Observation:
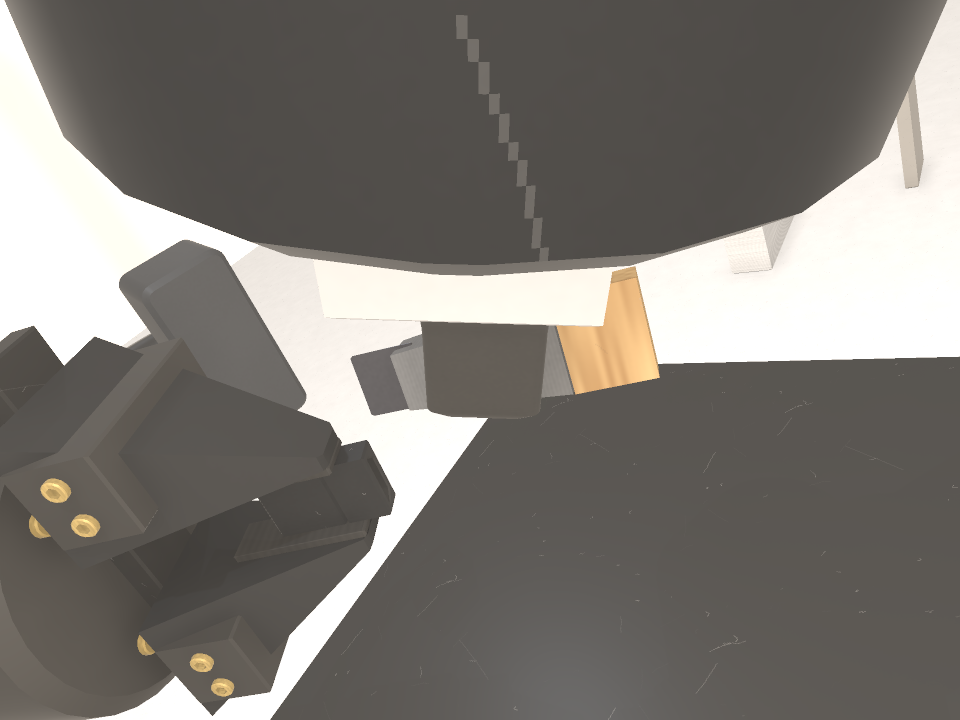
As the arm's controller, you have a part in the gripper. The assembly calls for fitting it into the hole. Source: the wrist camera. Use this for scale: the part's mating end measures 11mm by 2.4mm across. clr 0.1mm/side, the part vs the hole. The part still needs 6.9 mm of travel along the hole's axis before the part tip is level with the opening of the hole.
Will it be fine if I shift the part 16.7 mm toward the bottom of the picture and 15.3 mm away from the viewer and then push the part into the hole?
Not yet. Tilt the part's rear end 3° away from the viewer, pivoting on its tip. Roll it 12° anticlockwise, as seen from its rear end. Then make that move, and guide it straight in.
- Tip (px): [363, 384]
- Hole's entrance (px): [380, 477]
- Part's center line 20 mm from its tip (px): [475, 359]
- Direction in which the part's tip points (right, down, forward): [-0.94, 0.21, 0.27]
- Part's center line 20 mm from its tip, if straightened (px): [476, 355]
